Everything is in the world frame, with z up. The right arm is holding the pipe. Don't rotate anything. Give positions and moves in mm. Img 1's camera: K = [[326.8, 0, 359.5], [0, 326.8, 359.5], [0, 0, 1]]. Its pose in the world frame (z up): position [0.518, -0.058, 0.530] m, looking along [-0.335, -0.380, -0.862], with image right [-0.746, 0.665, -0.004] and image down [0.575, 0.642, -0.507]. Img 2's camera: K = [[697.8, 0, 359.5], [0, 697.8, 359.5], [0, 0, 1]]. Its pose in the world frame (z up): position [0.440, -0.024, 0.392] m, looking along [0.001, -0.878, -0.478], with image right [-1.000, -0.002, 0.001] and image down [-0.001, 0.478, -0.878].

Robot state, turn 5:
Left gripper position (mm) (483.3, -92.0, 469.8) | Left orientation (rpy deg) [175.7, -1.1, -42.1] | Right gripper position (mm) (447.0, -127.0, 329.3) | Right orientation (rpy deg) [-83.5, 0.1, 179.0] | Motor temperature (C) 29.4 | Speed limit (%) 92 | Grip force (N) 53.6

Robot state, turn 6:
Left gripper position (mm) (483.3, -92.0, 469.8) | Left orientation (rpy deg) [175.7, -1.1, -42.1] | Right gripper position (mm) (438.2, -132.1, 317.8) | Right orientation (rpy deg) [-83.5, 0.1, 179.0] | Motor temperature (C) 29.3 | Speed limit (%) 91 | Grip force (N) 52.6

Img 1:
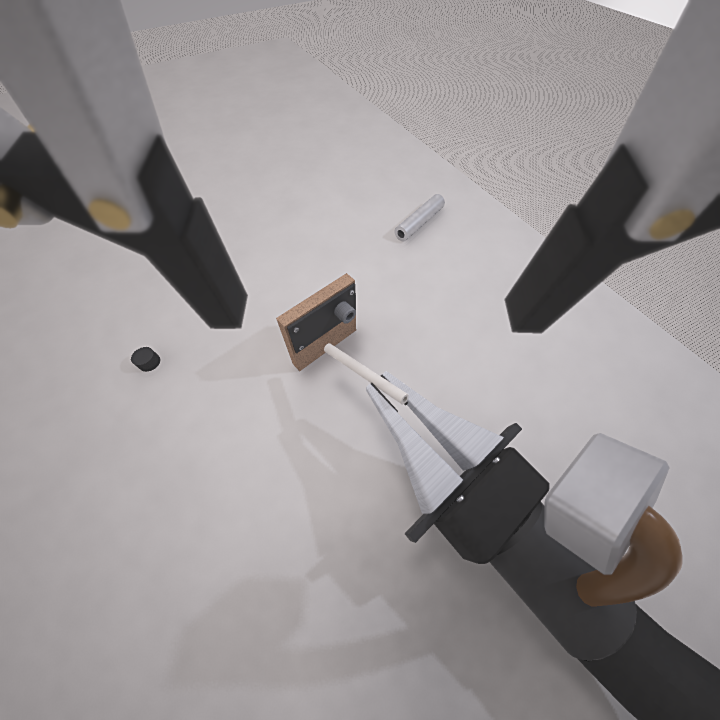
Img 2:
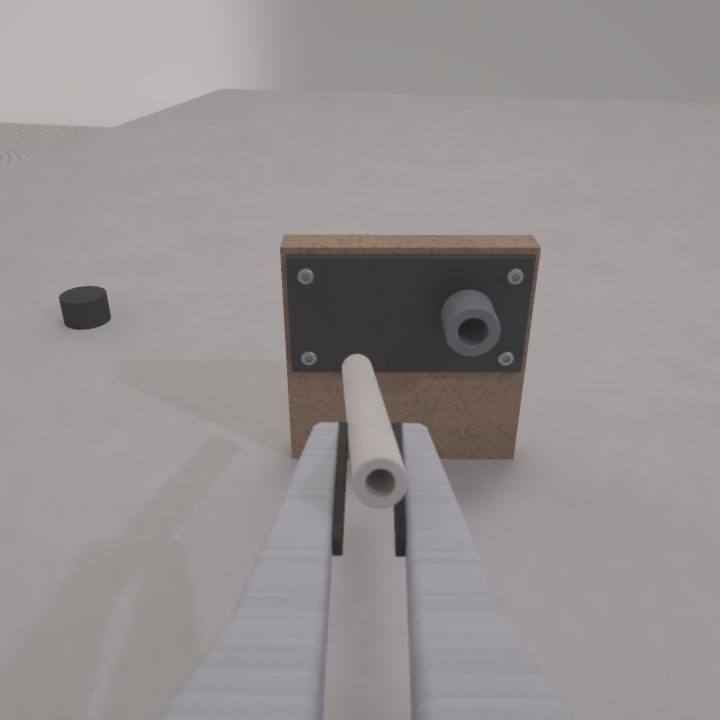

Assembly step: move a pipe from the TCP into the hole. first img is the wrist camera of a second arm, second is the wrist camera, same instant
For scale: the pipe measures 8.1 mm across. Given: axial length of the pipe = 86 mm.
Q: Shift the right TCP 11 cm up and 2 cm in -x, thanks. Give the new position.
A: (418.2, -132.1, 427.8)
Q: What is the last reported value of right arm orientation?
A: [-83.5, 0.1, 179.0]
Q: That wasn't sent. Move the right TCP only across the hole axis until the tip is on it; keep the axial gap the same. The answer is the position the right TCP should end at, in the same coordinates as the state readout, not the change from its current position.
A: (406.5, -132.1, 324.5)
